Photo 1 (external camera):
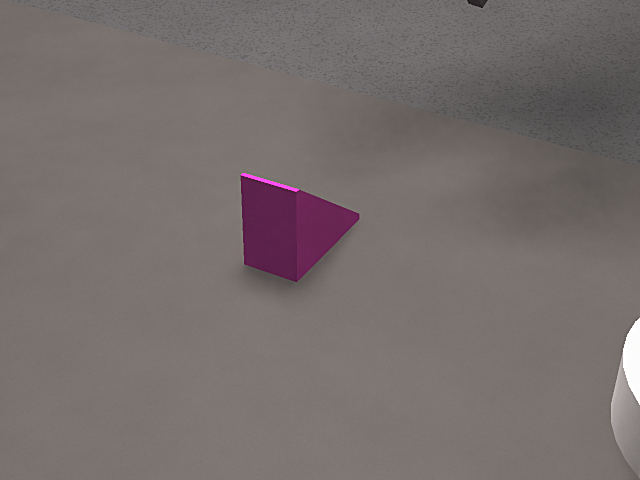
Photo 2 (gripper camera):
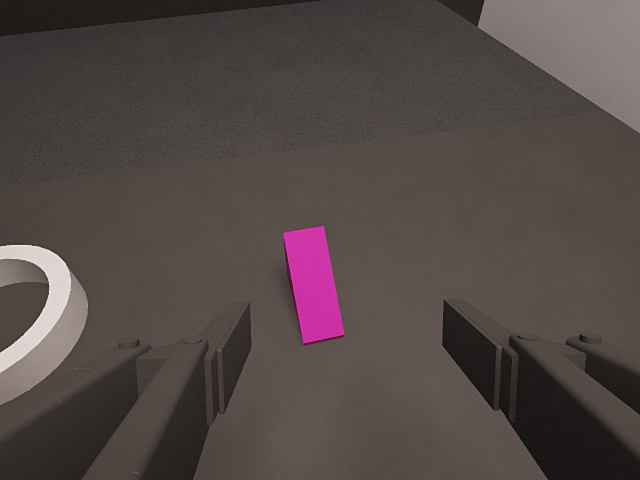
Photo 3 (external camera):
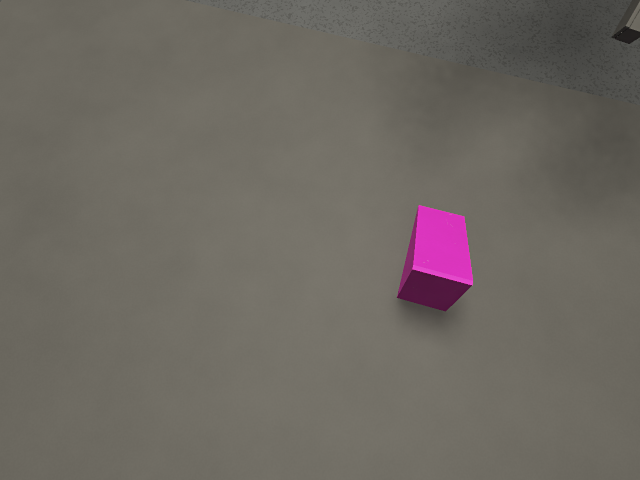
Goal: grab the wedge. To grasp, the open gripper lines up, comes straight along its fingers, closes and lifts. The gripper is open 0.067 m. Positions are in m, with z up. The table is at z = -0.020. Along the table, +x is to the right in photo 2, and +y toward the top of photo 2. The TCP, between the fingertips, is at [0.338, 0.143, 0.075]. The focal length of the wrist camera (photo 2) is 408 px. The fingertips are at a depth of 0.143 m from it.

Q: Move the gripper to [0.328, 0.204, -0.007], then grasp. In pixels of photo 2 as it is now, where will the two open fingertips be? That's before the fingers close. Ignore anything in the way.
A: [262, 307] and [374, 306]

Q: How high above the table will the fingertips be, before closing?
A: 0.013 m

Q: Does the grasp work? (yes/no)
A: yes
